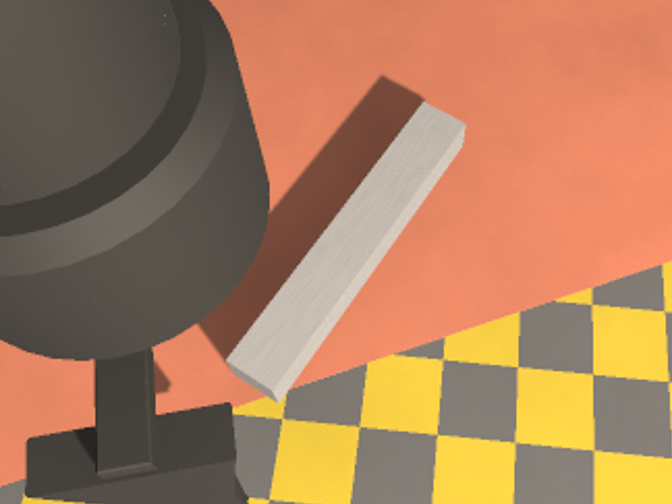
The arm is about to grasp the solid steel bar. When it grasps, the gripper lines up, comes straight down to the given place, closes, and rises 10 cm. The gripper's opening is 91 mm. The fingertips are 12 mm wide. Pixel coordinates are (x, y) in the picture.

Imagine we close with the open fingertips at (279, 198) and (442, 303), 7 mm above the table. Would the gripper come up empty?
No
